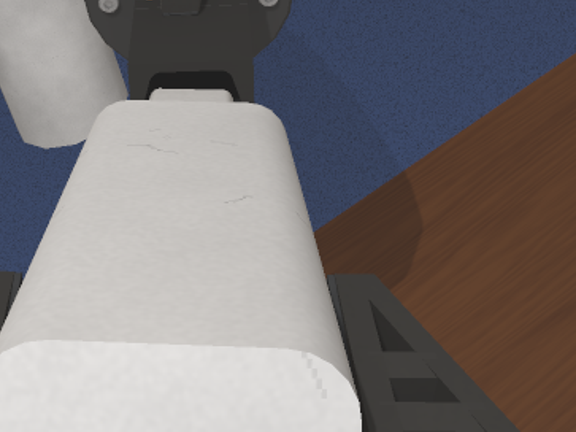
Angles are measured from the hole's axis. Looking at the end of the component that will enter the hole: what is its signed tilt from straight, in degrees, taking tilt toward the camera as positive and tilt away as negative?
-19°

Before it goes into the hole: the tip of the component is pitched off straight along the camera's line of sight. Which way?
Away from the lens

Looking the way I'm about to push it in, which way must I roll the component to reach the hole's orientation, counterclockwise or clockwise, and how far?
Counterclockwise, 3°.

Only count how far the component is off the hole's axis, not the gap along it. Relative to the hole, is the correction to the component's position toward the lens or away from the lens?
Away from the lens

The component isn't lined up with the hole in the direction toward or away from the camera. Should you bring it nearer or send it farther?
Farther
